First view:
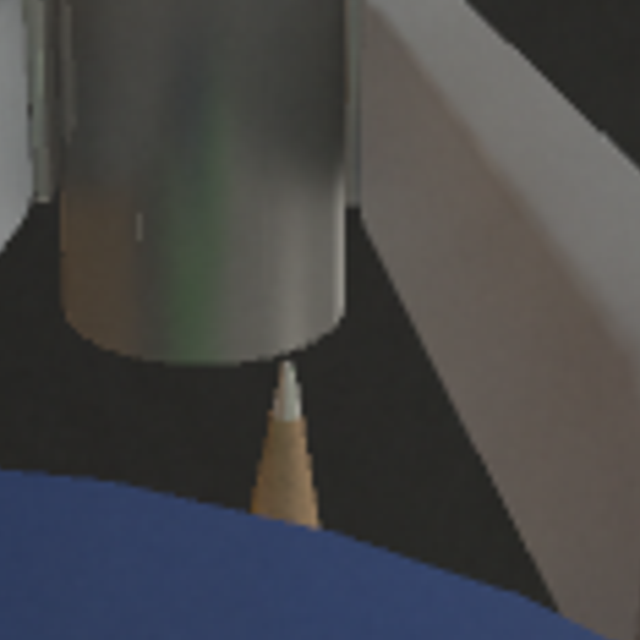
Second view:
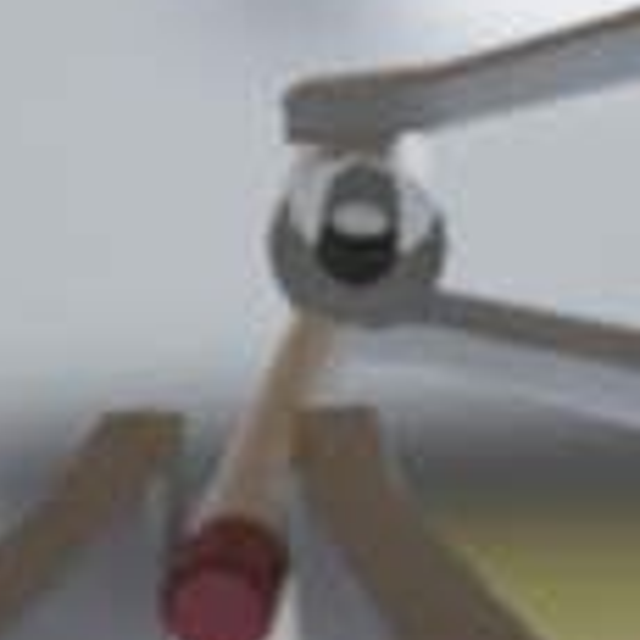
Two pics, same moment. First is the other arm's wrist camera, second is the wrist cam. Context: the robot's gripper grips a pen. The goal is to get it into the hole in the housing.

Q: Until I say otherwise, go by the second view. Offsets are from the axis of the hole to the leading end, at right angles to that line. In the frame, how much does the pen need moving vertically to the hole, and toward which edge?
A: 7.6 mm, toward the top edge

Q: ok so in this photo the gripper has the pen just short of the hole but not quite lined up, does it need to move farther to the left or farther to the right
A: farther to the right

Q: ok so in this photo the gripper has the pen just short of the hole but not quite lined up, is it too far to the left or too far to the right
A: too far to the left

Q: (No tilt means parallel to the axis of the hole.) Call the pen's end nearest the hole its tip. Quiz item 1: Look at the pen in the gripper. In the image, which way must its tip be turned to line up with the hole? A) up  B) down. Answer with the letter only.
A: A

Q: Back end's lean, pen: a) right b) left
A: b

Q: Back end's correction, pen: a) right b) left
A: a

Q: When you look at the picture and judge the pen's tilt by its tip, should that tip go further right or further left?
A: The tip should go further left.
